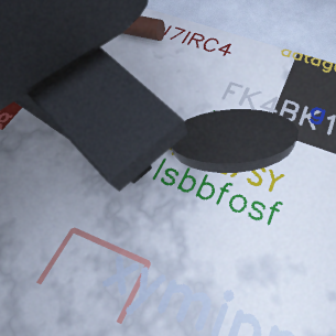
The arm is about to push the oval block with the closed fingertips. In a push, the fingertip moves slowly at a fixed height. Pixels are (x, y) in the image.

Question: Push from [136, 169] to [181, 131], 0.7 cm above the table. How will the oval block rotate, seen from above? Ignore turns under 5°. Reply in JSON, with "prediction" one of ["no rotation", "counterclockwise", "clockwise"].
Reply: {"prediction": "clockwise"}
